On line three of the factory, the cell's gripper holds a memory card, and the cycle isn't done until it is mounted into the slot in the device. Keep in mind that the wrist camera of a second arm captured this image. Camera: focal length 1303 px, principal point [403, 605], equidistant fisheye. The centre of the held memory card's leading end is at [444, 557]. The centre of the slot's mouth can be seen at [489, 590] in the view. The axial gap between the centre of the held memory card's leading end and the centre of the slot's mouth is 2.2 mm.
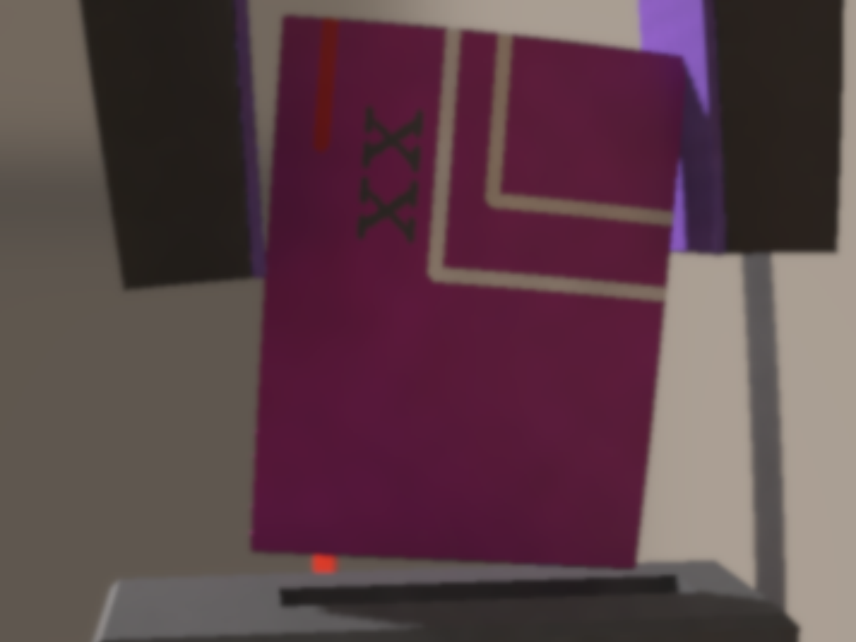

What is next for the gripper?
Swing the memory card's back end 4° left, pivoting on its leading end. Move the memory card 0.3 cm right. Then push it straight in.
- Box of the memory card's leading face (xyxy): [249, 545, 635, 571]
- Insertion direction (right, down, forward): [0.00, 0.96, 0.29]
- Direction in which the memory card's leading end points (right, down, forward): [-0.07, 0.96, 0.29]
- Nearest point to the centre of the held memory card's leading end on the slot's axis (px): [489, 556]
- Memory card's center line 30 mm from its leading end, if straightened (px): [447, 63]
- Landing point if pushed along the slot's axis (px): [444, 591]
